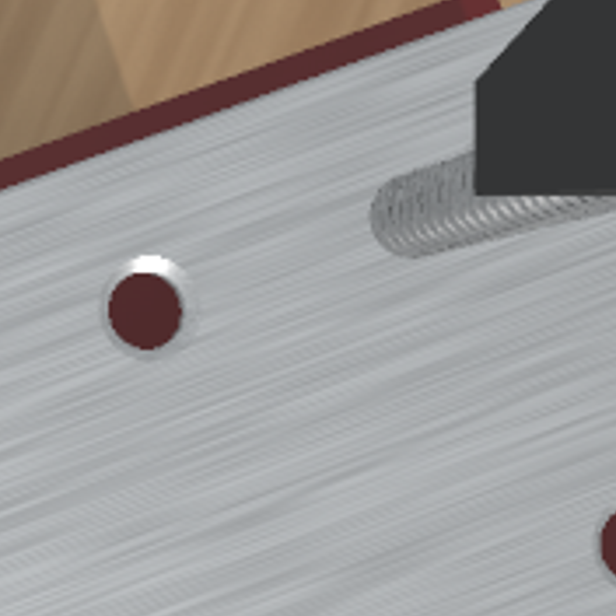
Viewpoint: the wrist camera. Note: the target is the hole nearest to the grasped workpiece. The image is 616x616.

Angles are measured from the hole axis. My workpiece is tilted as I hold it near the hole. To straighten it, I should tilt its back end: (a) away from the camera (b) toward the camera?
a
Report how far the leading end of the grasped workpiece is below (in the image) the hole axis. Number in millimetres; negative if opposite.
-1.1
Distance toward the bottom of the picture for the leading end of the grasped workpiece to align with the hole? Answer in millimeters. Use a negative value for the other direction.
1.1
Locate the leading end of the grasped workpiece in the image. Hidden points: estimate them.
[409, 217]
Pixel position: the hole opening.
[150, 309]
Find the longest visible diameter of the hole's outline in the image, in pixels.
79
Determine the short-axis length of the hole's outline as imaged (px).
76
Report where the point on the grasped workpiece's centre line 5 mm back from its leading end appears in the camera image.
[449, 205]
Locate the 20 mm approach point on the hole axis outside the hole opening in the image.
[257, 277]
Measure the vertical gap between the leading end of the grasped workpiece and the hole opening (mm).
41.6
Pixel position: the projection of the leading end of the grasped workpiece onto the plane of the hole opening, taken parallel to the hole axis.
[147, 297]
